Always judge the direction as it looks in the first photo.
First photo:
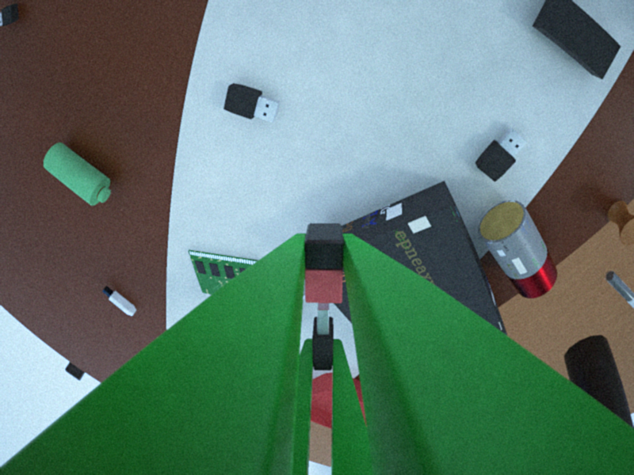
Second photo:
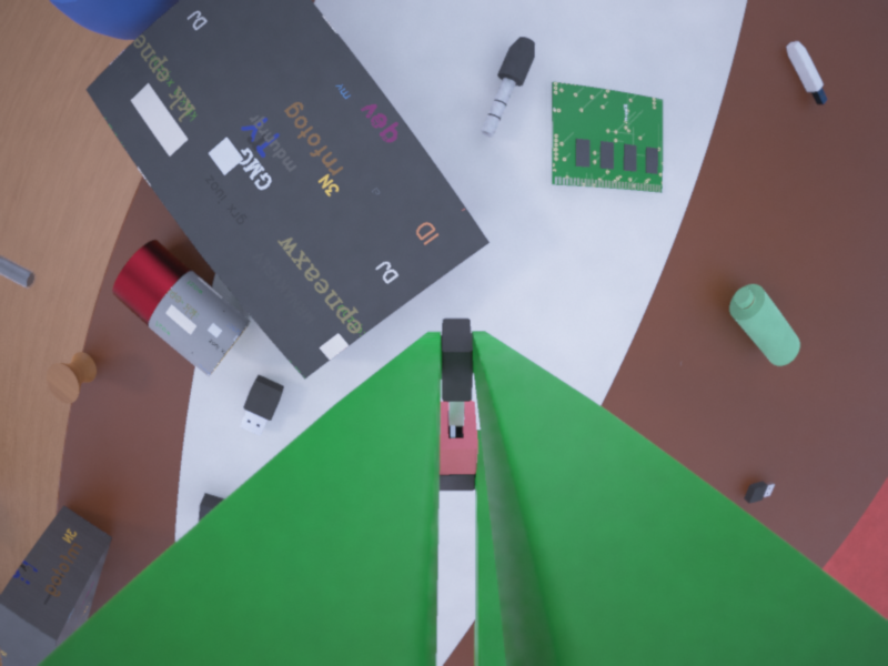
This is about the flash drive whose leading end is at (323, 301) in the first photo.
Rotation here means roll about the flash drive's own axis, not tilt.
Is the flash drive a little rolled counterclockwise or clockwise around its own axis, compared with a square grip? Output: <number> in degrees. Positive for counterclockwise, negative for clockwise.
0
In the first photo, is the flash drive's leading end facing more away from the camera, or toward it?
toward
